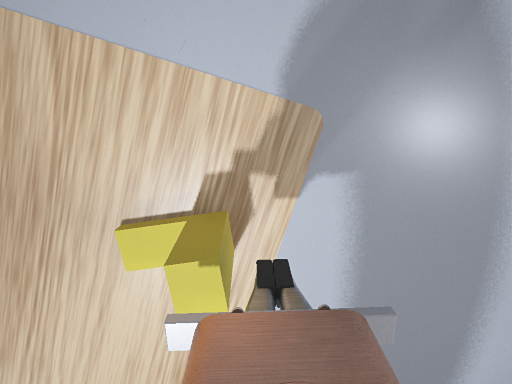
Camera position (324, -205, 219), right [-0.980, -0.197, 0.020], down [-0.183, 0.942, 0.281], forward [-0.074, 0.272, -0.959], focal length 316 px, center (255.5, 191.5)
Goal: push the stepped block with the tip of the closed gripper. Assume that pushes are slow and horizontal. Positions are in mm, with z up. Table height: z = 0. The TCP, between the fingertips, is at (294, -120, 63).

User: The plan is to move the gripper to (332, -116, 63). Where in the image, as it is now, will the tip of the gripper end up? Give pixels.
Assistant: (204, 263)

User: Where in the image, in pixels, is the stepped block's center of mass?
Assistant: (194, 253)

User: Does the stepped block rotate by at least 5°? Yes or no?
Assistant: Yes
